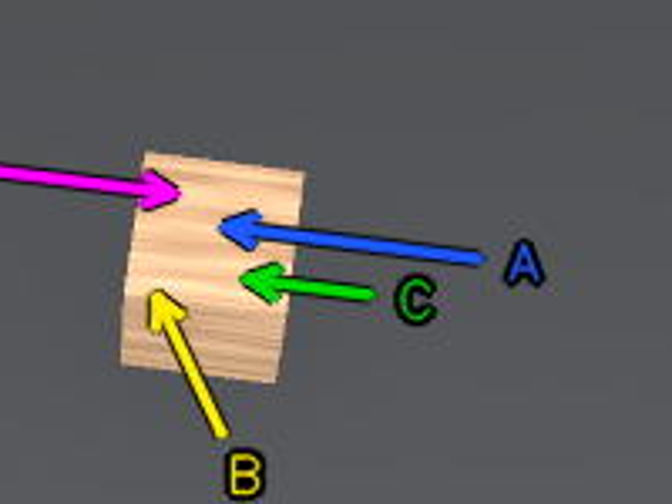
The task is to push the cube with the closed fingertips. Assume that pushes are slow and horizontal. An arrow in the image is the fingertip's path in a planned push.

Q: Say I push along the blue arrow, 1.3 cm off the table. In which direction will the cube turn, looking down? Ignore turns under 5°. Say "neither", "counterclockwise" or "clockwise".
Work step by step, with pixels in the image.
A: The push goes from [477, 258] to [226, 227].
In the image, it goes mostly left.
The center of mass is at [210, 269]. Projected to the push's height, it's at [209, 279].
The push's line passes above the center of mass.
Pushing left, above the center of mass, turns it counterclockwise.
Answer: counterclockwise
